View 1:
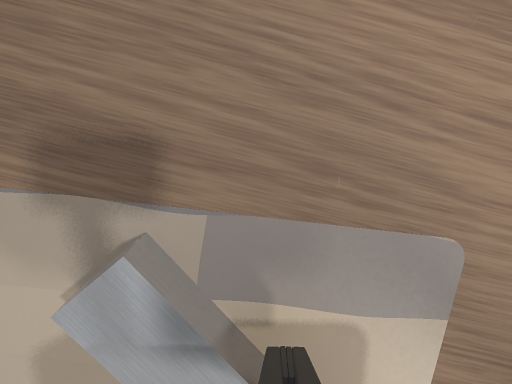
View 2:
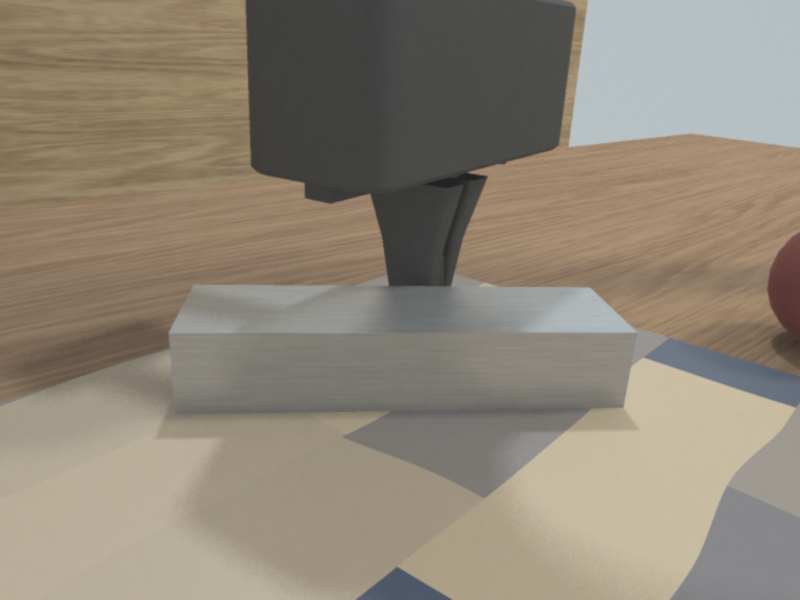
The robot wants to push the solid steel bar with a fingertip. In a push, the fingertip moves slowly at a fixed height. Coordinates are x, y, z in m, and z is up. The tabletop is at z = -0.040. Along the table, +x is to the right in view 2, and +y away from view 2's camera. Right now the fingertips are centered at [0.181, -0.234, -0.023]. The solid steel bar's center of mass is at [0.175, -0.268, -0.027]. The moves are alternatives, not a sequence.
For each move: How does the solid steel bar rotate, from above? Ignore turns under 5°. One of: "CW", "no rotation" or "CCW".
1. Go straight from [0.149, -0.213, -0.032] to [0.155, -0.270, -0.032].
CCW
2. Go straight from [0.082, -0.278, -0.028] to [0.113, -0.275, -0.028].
no rotation
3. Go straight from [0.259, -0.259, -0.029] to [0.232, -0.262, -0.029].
no rotation
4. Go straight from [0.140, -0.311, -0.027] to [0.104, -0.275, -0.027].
CW
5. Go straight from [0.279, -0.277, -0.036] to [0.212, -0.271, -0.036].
no rotation
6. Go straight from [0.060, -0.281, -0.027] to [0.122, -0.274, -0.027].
no rotation
